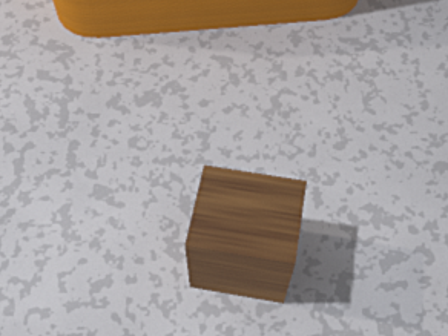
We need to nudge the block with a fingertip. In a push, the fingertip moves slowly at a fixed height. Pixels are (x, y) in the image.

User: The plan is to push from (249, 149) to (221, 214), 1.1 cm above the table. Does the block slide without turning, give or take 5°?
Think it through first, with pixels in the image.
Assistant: In the image, it goes mostly down.
The center of mass is at (245, 236). Projected to the push's height, it's at (244, 243).
The push's line passes left of the center of mass.
Pushing down, left of the center of mass, turns it counterclockwise.
Answer: No
